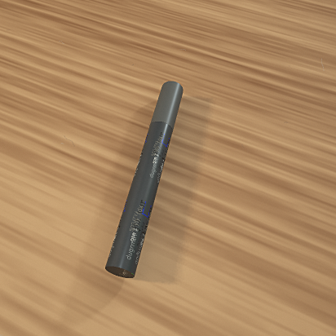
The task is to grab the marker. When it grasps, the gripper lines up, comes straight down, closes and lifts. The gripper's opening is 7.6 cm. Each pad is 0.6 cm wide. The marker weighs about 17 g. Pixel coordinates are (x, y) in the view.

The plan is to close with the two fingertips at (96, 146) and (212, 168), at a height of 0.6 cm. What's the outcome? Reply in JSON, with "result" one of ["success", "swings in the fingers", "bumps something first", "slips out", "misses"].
{"result": "success"}
